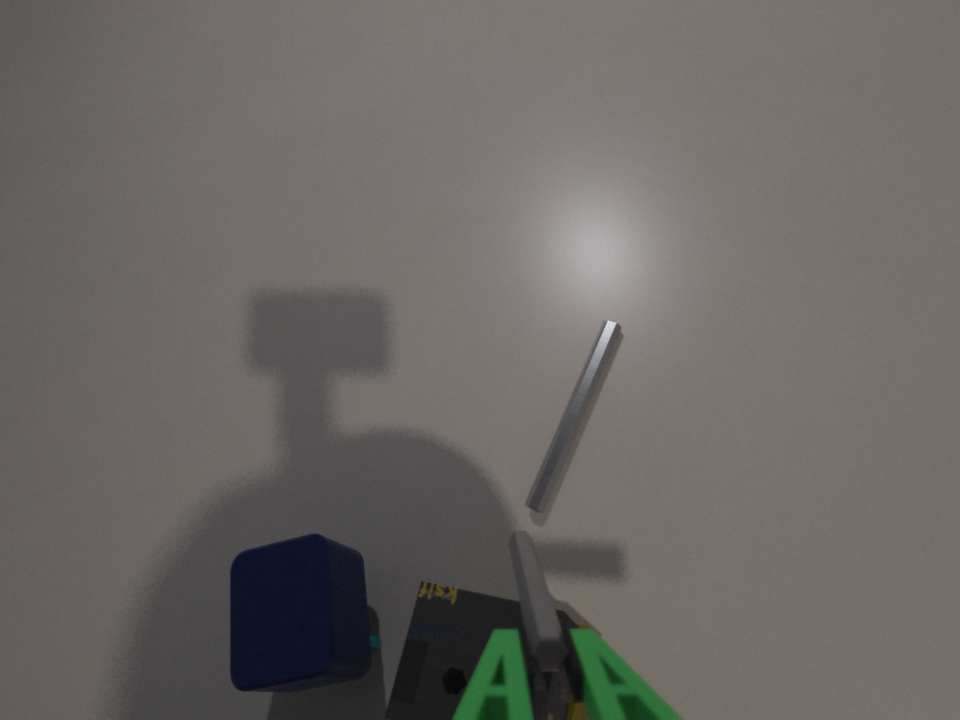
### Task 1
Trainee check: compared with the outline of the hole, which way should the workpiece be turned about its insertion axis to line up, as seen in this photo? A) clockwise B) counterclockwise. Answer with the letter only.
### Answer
A
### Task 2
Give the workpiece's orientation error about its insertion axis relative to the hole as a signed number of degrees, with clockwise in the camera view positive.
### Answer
-10°
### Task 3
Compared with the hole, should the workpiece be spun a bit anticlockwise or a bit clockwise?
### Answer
clockwise
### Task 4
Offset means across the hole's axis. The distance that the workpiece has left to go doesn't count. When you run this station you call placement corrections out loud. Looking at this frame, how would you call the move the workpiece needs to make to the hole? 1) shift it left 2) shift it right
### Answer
1
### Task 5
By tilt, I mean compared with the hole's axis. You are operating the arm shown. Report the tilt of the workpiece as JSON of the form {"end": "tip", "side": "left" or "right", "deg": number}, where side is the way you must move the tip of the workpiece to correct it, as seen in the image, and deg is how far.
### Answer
{"end": "tip", "side": "right", "deg": 14}
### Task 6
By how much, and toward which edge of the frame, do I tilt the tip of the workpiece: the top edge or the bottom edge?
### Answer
30° toward the bottom edge
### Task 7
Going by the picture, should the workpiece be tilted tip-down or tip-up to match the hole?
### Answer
tip-down
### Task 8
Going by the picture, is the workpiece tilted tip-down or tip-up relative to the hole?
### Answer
tip-up
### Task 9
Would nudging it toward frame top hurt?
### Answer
Yes
